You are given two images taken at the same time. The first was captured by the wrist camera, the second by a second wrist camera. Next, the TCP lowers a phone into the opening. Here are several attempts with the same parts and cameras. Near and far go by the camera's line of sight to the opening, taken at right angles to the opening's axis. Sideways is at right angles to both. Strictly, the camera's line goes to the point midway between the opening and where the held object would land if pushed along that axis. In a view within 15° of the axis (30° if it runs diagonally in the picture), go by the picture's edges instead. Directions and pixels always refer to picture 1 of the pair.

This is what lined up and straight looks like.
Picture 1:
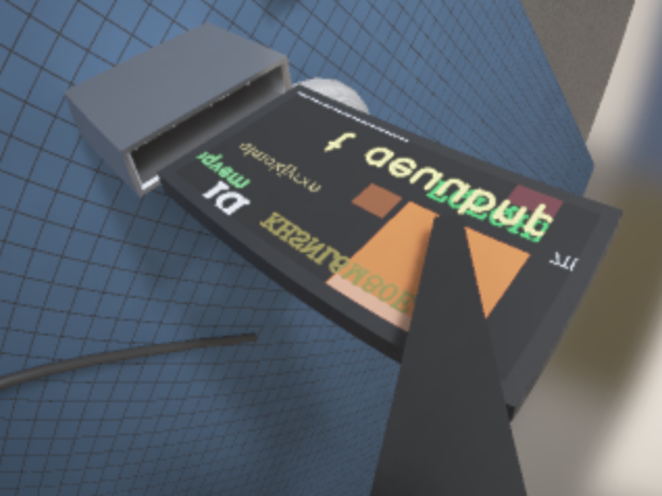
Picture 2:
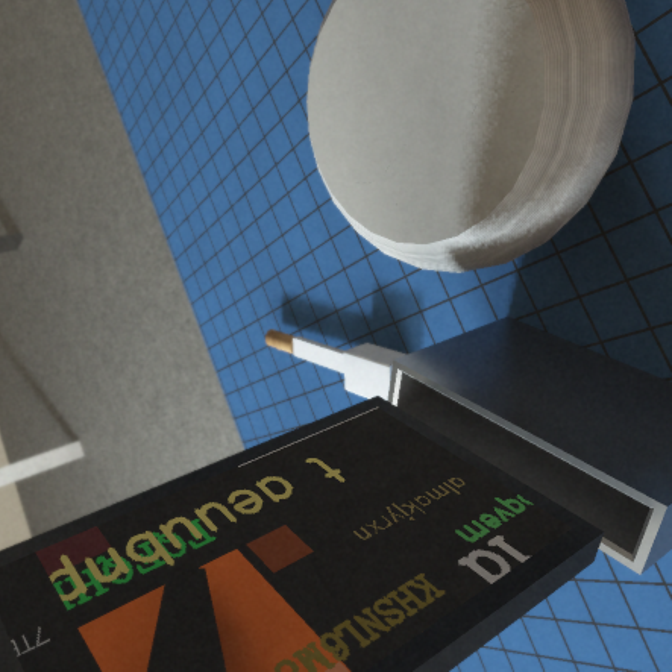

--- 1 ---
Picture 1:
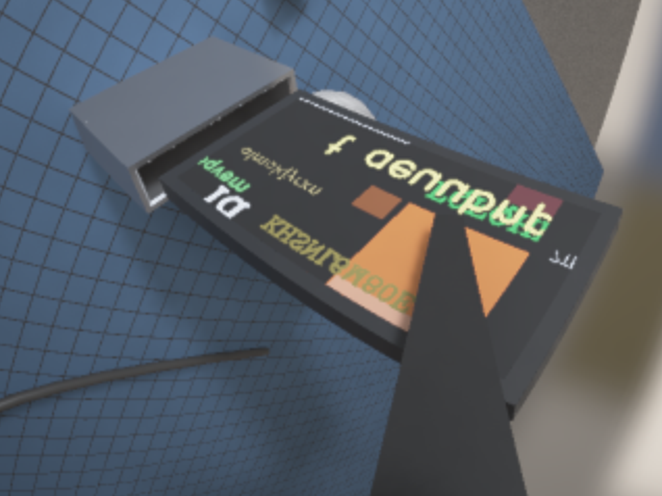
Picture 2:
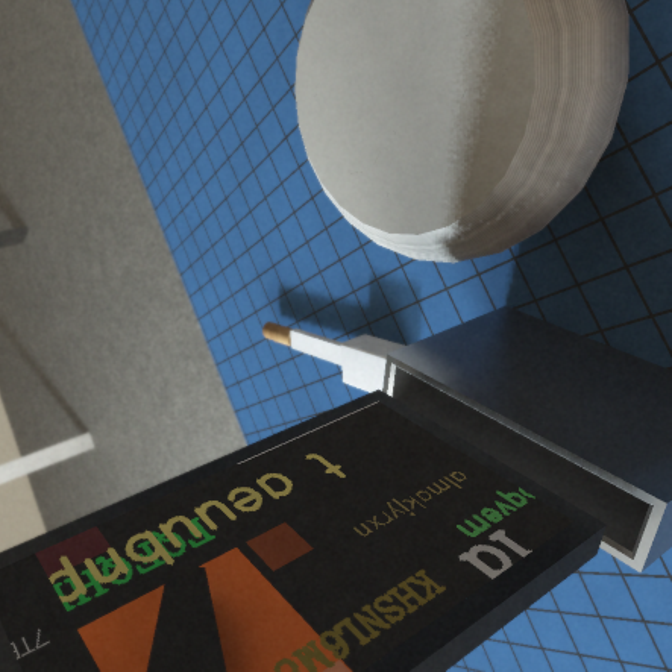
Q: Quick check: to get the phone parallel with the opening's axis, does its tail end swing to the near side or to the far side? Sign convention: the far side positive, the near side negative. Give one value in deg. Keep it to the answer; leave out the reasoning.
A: 0
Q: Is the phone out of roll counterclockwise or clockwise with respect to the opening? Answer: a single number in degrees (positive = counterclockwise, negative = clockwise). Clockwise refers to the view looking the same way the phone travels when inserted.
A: 0
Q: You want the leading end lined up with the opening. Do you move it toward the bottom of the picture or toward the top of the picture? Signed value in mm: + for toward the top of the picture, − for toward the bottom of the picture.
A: -2
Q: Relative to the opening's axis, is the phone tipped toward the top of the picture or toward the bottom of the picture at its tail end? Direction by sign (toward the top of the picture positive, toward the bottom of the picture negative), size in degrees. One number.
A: 0
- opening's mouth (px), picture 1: [223, 137]
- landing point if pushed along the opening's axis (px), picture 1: [224, 132]

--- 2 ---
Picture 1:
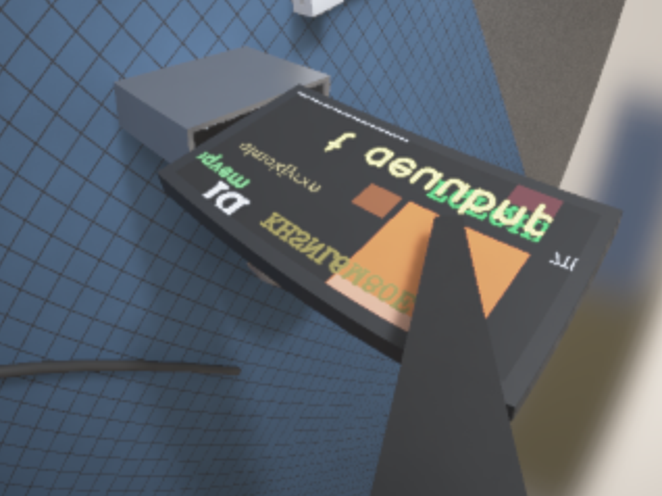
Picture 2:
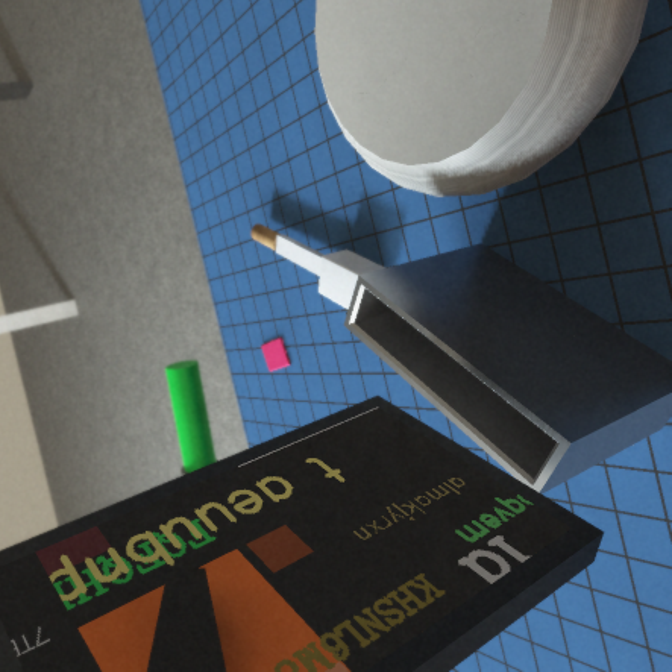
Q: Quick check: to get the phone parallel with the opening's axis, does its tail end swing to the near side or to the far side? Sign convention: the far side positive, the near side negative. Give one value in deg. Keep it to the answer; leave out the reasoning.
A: 1
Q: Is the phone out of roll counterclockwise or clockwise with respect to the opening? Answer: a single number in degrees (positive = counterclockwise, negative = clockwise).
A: 13
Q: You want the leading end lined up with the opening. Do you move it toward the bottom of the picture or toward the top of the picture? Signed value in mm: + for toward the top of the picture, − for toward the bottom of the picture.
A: 9
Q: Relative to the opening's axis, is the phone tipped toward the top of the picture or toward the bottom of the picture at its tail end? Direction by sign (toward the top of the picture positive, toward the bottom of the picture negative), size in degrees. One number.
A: -3
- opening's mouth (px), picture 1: [267, 122]
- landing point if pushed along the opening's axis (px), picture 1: [216, 124]

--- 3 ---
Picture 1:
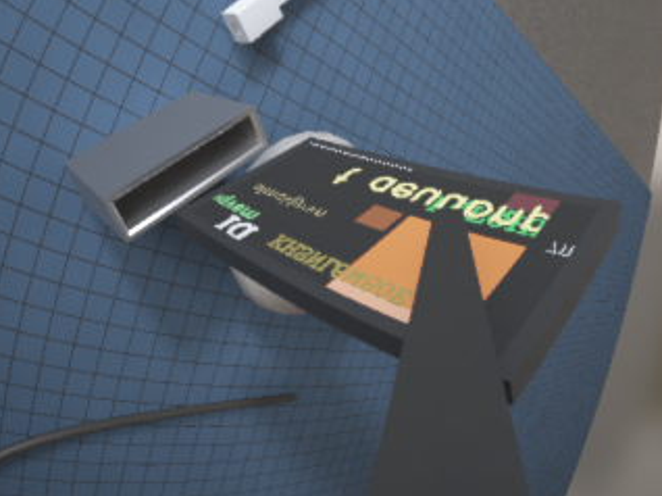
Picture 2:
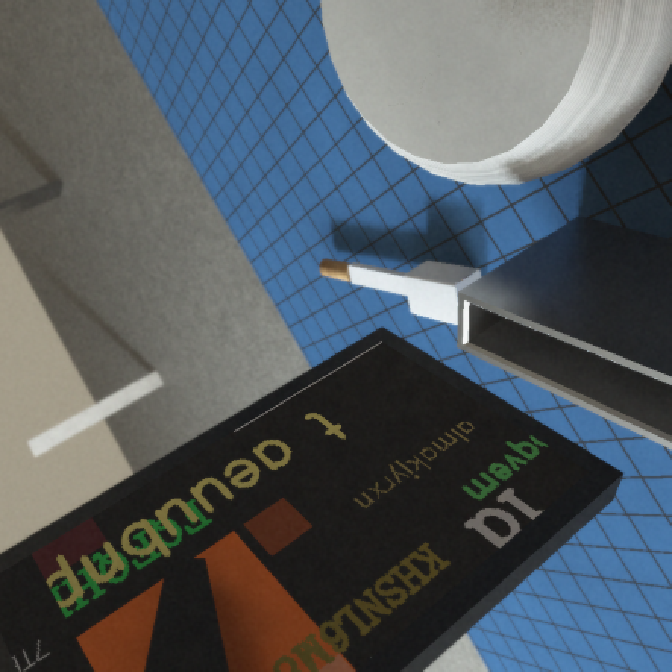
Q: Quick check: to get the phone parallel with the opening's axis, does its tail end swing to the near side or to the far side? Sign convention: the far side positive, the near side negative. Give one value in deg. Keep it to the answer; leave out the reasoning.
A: -1
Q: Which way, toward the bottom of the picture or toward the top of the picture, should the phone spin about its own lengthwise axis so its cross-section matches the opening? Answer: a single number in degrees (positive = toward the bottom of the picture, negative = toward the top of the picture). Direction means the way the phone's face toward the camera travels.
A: 6
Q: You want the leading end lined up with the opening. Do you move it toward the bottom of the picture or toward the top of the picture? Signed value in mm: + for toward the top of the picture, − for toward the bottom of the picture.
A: -5
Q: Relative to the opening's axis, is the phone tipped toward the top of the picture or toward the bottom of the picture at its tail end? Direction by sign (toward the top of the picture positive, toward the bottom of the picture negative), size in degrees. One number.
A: -1
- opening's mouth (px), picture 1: [192, 171]
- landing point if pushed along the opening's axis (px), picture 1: [213, 166]
